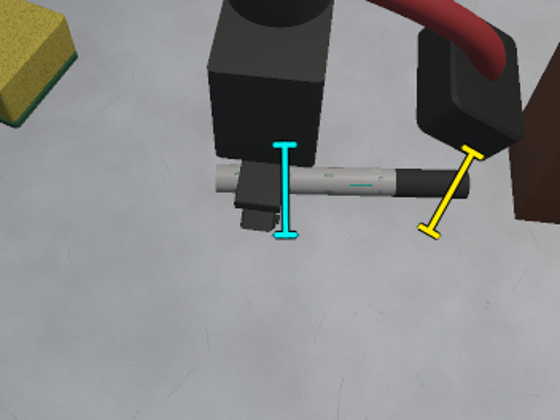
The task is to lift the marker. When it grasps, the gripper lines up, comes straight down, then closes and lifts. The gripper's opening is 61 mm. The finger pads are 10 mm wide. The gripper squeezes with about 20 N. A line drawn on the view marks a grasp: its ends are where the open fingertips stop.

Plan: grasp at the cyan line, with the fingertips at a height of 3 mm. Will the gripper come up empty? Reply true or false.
false
